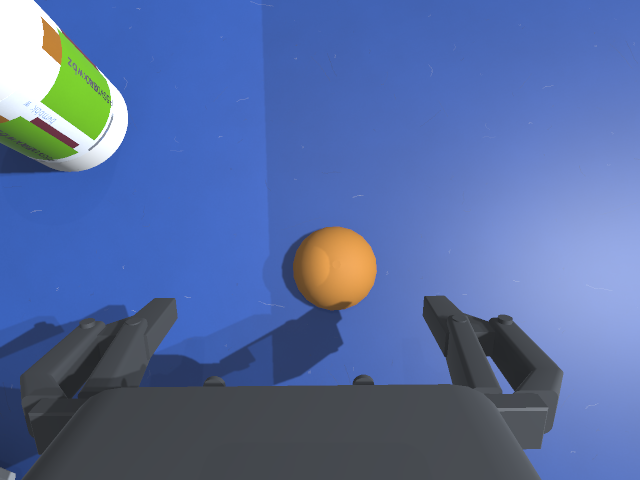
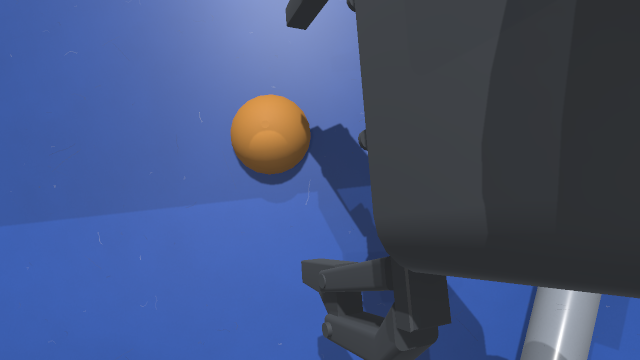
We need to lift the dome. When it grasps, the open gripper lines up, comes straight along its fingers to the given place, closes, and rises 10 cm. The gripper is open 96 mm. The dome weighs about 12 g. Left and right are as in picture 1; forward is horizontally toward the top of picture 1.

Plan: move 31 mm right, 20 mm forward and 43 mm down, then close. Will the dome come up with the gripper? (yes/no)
yes
